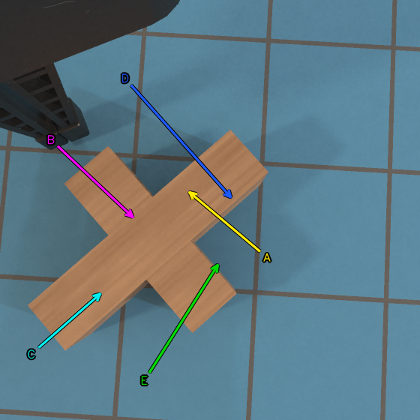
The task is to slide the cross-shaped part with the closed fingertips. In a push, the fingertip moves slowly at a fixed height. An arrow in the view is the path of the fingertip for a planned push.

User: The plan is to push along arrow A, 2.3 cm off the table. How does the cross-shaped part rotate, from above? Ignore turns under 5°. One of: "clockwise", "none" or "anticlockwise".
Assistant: anticlockwise
